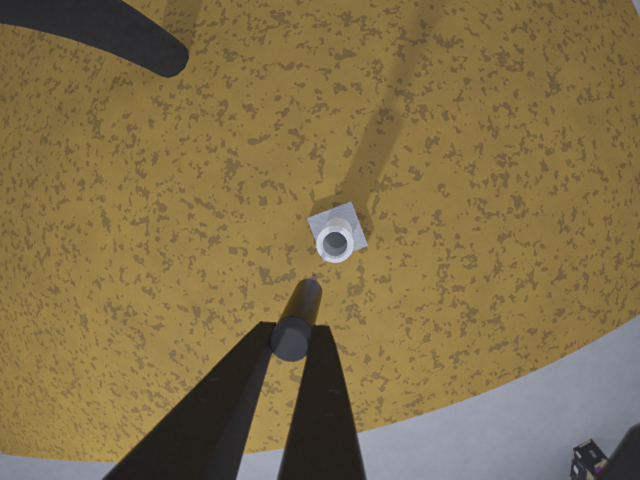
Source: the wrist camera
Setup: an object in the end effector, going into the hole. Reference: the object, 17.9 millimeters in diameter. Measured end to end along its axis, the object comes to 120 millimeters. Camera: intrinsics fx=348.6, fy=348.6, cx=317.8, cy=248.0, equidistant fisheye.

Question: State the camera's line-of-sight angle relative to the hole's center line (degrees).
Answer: 10 deg
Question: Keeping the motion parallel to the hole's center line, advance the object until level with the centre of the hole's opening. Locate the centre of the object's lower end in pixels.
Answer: [315, 273]
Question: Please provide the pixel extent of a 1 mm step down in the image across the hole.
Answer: 1.3
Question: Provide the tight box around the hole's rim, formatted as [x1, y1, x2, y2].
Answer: [322, 232, 347, 256]
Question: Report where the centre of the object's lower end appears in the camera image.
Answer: [314, 275]
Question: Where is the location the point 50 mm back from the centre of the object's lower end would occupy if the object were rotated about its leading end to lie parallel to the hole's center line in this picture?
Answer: [307, 295]
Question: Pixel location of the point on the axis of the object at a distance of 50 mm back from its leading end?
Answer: [307, 295]
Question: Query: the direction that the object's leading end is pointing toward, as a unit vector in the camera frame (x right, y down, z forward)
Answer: [0.08, -0.17, 0.98]
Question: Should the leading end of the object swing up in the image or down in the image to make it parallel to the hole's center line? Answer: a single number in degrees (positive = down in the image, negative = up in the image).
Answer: 0
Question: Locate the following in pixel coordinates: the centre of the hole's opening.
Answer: [334, 244]
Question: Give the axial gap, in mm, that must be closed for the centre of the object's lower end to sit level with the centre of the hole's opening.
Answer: Unclear from nearly end-on: about 0 to 13 mm. A look from the side would settle it.
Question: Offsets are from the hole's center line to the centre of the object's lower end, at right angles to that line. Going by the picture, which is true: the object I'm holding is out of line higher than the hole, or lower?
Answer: lower
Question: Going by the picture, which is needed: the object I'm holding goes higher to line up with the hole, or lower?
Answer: higher
